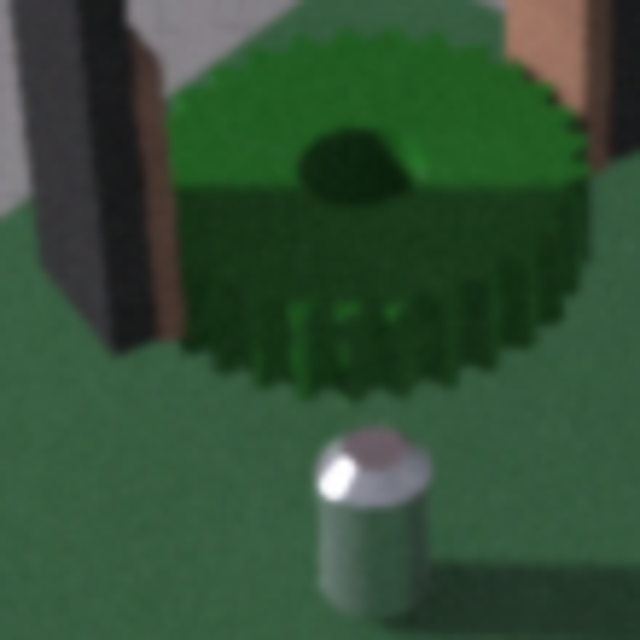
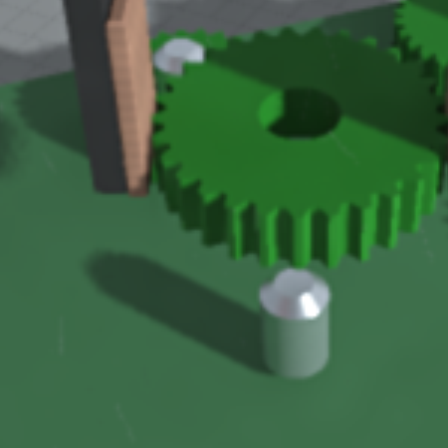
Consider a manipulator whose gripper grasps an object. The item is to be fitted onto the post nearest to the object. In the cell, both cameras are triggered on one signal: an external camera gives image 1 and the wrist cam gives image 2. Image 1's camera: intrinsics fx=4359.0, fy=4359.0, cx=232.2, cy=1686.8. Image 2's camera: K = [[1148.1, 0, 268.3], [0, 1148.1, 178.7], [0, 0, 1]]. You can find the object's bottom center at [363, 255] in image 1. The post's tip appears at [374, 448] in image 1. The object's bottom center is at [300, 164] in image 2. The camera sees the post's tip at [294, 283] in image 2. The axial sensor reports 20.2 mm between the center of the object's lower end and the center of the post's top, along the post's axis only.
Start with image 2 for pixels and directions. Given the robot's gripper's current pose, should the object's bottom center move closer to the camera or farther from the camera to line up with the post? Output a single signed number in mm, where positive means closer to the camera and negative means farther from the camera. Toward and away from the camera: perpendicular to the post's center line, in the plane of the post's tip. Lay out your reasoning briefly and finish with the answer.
Image 2: bottom at [300, 164], post at [294, 283]
Image 1: bottom at [363, 255], post at [374, 448]
Let g be the gap along the axis, d the offset away from image 2's camera, and s the offset to the right in image 2
s ≈ 1.1 mm
In image 2 it looks 14.5 mm out along the axis: 0.69 g + 0.72 d = 14.5
In image 1 it looks 14.6 mm out along the axis: 0.76 g - 0.57 d - 0.32 s = 14.6
Solving: g = 20.2 mm, d = 0.7 mm
Answer: 0.7
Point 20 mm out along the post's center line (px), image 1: [371, 247]
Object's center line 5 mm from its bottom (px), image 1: [361, 201]
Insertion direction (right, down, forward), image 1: [0.04, 0.55, 0.83]
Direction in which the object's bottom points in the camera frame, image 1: [0.06, 0.57, 0.82]
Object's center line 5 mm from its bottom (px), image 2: [300, 133]
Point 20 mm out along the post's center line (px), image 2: [291, 169]
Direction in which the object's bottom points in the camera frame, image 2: [0.02, 0.74, 0.68]
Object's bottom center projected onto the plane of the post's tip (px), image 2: [302, 279]
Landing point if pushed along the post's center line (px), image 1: [367, 458]

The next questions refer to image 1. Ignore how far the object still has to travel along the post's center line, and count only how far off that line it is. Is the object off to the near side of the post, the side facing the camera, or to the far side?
near

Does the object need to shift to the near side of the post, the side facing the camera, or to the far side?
far
